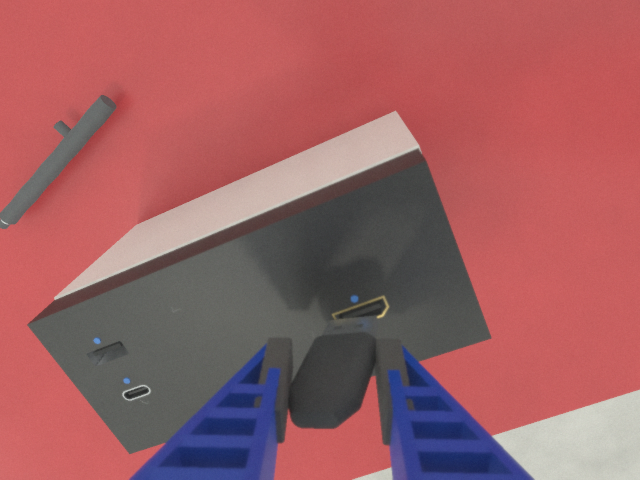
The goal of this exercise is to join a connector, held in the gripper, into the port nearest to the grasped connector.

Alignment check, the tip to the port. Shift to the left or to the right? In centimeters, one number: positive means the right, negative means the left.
0.2
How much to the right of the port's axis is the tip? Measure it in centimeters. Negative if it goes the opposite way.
-0.2
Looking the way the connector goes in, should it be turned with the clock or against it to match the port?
Against it
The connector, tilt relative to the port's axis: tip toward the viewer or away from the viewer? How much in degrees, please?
toward, 4°
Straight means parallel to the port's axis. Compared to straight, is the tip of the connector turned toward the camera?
Yes
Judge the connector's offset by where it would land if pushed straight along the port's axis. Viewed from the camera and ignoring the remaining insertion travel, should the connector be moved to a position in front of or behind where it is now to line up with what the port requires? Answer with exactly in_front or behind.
in_front
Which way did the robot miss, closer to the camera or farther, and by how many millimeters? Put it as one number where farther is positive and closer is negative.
+2 mm
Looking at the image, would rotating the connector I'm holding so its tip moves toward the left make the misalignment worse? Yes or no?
No
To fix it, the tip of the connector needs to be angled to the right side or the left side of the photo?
It needs to be angled to the left side.
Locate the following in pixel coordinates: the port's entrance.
x=361, y=313
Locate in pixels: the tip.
x=355, y=324
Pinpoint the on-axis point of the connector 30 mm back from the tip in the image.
x=320, y=405
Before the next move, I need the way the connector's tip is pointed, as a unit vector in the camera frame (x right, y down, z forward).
[0.32, -0.45, 0.83]
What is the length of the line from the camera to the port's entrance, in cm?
13.3 cm
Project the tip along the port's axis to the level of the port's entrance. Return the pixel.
x=355, y=319
